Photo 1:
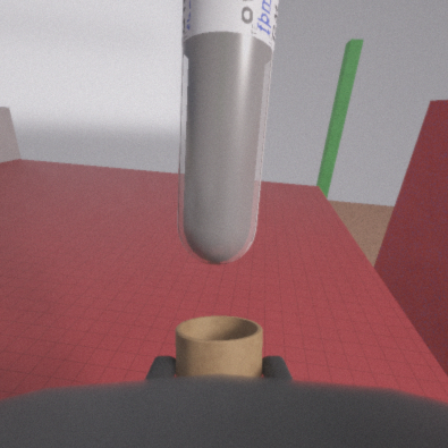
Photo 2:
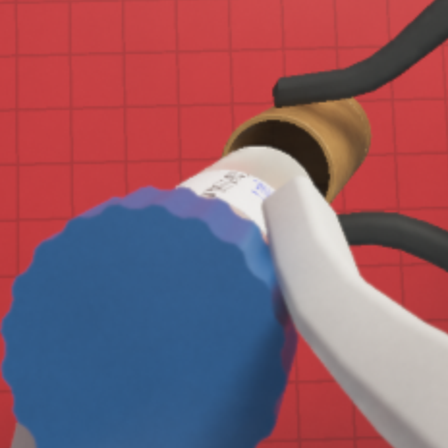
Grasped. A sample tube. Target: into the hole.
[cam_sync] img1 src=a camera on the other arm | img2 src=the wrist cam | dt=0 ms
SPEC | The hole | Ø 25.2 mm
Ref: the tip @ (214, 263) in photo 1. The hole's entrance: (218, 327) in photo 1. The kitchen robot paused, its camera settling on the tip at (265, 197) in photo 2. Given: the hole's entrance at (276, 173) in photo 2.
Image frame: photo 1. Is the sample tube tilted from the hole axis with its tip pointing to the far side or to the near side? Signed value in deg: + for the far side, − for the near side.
+8
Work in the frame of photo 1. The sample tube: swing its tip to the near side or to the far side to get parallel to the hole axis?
near side
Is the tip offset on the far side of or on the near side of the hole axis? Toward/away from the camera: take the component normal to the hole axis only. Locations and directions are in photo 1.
near side
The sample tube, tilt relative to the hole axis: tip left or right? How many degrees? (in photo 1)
4 degrees left
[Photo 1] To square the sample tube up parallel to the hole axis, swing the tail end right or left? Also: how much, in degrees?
4 degrees left
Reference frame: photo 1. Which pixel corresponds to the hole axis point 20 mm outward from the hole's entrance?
(218, 265)
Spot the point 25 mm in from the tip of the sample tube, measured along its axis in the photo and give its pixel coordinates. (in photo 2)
(250, 215)
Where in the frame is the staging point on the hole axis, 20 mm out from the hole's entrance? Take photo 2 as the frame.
(255, 191)
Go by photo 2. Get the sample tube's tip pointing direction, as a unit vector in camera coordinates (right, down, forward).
[0.21, 0.08, 0.97]
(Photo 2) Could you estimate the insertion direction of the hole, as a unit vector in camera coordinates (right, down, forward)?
[0.33, 0.00, 0.94]
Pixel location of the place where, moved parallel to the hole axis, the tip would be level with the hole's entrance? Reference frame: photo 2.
(286, 178)
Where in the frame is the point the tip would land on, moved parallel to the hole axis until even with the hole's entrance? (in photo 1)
(214, 329)
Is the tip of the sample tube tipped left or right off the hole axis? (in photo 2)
left
